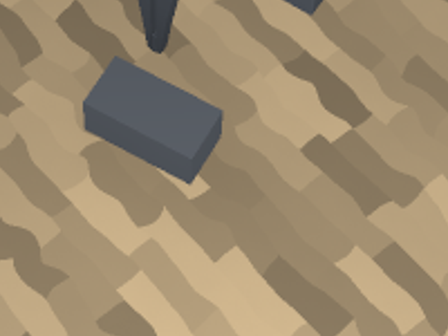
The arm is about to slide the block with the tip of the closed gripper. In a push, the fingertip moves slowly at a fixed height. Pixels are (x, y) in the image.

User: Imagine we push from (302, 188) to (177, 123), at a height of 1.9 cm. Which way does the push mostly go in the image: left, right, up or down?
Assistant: left

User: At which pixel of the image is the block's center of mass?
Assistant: (152, 120)

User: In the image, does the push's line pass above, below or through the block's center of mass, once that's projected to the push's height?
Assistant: Through it

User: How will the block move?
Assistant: It slides along with almost no turn.
